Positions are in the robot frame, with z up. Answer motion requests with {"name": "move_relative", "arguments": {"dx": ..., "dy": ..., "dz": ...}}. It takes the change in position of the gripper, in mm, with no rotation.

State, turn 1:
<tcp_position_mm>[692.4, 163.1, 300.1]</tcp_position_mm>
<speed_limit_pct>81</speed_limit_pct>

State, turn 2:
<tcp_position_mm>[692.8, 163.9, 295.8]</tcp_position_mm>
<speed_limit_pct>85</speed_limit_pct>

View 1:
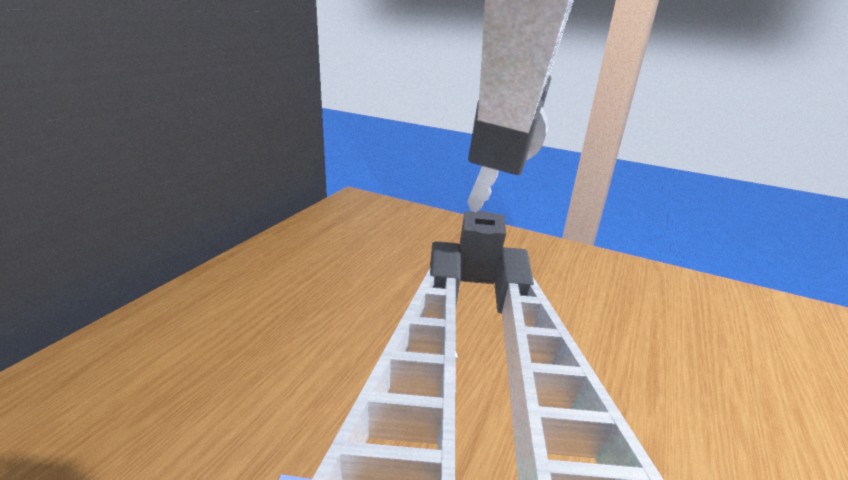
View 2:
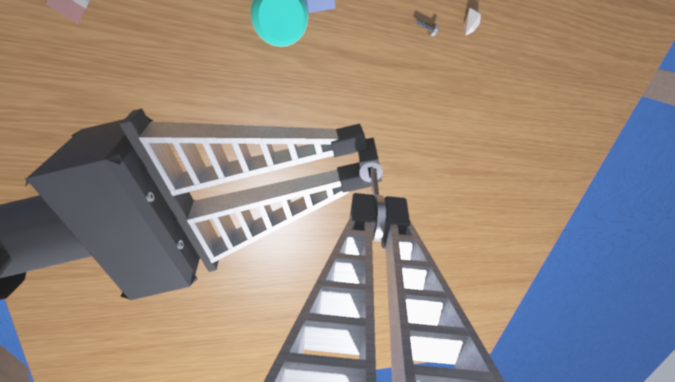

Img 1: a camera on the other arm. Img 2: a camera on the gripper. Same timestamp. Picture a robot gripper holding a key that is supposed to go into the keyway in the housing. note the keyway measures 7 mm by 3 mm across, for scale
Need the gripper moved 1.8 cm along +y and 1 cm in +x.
{"name": "move_relative", "arguments": {"dx": 10.0, "dy": 18.0, "dz": 0.0}}

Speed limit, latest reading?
85%

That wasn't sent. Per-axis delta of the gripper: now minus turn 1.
[0.4, 0.8, -4.3]
